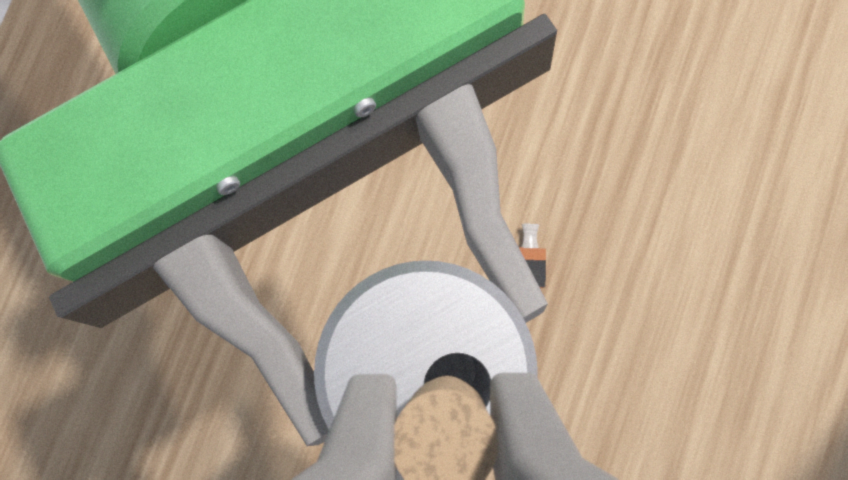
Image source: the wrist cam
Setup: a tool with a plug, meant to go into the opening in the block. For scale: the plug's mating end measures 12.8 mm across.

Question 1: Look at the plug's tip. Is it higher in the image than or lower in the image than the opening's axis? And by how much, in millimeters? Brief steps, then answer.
Tip at [447, 402], opening at [457, 387]
Gap along the axis ≈ 7.8 mm
Pushed straight in, it lands at [445, 397]
Its miss has a component of 10.3 px toward the bottom of the picture
Scale that way ≈ 5.18 px/mm
Offset = 10.3 / 5.18 = 2.0 mm
Answer: lower, 2.0 mm

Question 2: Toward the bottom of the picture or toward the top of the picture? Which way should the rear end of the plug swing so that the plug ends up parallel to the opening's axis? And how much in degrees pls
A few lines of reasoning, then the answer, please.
Tip at [447, 402]
30 mm back along its center line: [445, 426]
If it were straight, that would be at [455, 426]
The difference has a component of 0.7 px toward the bottom of the picture
At about 6.97 px/mm, that's 0.7 / 6.97 = 0.1 mm
Its rear end leans asin(0.1 / 30) = 0° that way
Answer: 0 degrees

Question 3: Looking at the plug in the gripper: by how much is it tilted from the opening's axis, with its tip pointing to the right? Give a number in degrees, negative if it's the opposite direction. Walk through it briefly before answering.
Tip at [447, 402]
30 mm back along its center line: [445, 426]
If it were straight, that would be at [455, 426]
The difference has a component of 9.4 px to the left
At about 6.84 px/mm, that's 9.4 / 6.84 = 1.4 mm
Its rear end leans asin(1.4 / 30) = 3° that way, so its tip points to the right
Answer: 3

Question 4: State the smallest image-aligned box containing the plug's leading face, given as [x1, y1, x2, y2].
[421, 376, 473, 428]

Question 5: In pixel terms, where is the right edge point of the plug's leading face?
[473, 402]

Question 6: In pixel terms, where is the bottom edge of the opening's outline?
[457, 422]

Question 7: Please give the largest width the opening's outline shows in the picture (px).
70 px

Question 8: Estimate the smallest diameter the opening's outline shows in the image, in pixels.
69 px

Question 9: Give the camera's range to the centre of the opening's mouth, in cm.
15.2 cm

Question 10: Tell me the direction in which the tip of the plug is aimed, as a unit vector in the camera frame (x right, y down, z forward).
[0.05, 0.09, 0.99]

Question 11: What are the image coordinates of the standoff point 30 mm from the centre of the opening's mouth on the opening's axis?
[467, 406]
